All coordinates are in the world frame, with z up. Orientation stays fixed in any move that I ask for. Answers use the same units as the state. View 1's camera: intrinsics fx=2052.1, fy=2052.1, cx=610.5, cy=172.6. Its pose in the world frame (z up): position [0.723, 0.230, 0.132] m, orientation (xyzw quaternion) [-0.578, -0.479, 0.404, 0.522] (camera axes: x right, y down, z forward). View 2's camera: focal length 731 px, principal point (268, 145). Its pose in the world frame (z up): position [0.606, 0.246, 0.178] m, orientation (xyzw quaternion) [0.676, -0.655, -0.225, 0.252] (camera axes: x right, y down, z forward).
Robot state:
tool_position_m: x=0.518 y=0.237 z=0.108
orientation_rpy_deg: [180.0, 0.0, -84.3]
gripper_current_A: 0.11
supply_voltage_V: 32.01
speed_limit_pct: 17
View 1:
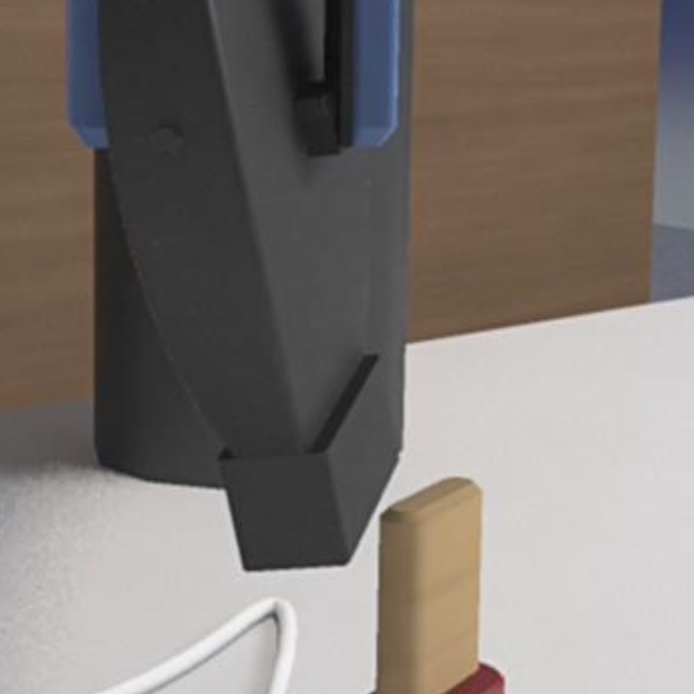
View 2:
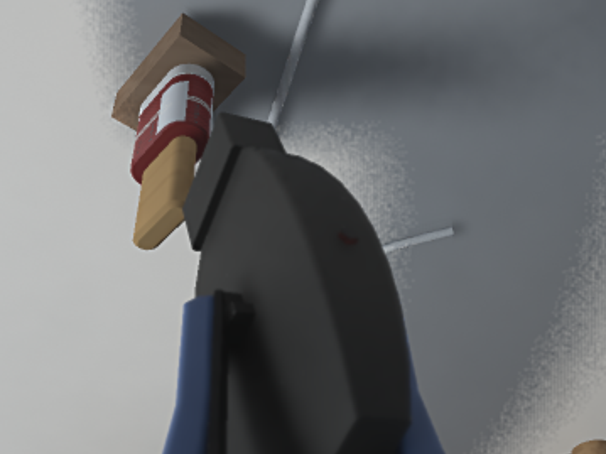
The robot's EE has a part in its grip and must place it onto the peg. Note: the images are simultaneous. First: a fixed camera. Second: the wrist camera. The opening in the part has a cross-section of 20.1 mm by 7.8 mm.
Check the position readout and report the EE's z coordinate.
0.108 m
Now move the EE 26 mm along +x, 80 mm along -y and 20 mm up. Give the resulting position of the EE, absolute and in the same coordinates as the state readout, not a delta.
x=0.544 y=0.157 z=0.128
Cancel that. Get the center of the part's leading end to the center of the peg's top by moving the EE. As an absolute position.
x=0.495 y=0.252 z=0.103
